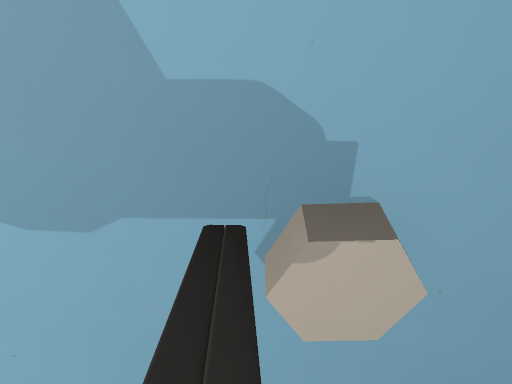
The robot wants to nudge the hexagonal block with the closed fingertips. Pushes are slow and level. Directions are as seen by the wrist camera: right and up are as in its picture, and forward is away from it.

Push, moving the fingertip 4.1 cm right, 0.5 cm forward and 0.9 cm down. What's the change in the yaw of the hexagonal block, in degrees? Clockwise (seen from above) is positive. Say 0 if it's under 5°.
32
